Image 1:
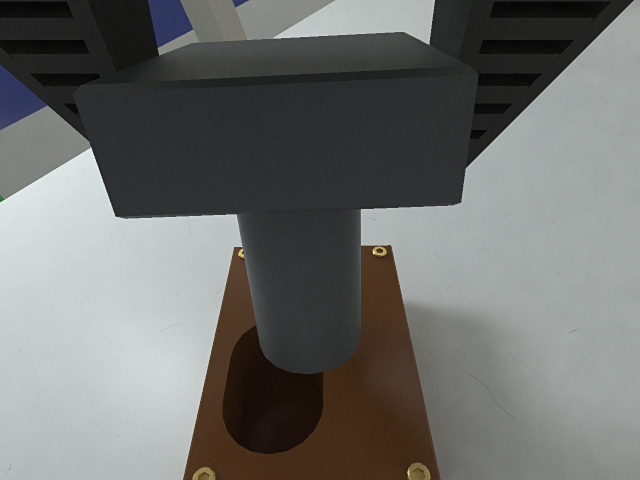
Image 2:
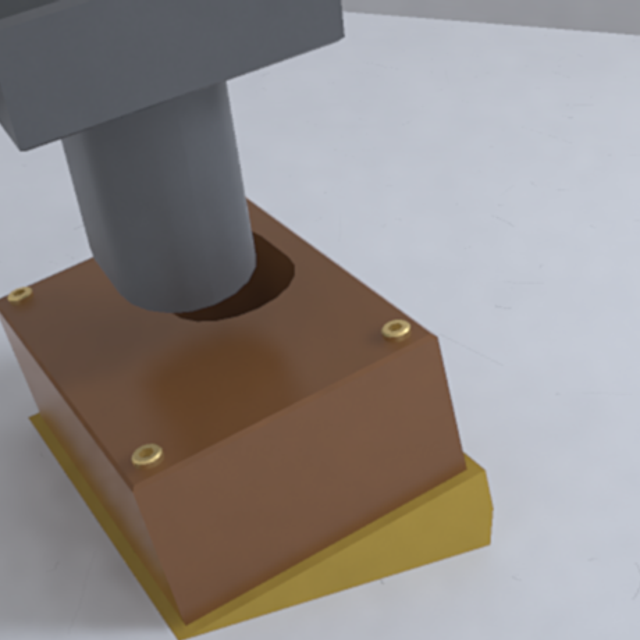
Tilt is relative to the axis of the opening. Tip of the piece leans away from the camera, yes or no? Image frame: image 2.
Yes
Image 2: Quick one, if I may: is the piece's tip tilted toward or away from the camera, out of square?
Away
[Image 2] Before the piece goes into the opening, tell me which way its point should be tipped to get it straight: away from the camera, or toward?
Toward
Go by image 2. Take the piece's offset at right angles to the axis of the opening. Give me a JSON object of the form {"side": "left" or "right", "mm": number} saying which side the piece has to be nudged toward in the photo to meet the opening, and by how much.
{"side": "right", "mm": 7}
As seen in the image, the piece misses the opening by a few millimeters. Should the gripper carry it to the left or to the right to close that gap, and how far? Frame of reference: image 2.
To the right, 7 mm
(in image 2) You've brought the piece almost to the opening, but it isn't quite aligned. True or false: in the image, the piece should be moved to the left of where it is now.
False
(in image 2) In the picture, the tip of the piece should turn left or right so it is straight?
right
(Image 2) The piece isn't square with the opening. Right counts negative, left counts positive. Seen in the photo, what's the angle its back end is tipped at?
-5°
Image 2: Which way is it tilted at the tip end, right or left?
left
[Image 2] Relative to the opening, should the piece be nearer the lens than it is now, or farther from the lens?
Farther
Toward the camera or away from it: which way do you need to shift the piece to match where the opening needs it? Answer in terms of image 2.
Away
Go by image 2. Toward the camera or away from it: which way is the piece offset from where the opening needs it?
Toward
